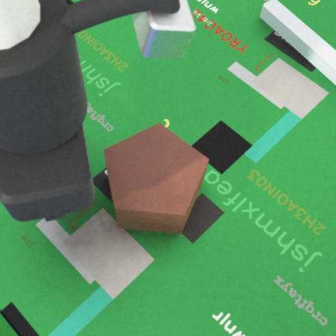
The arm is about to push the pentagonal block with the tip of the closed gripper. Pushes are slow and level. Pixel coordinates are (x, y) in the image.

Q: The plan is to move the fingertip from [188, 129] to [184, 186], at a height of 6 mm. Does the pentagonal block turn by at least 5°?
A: Yes.
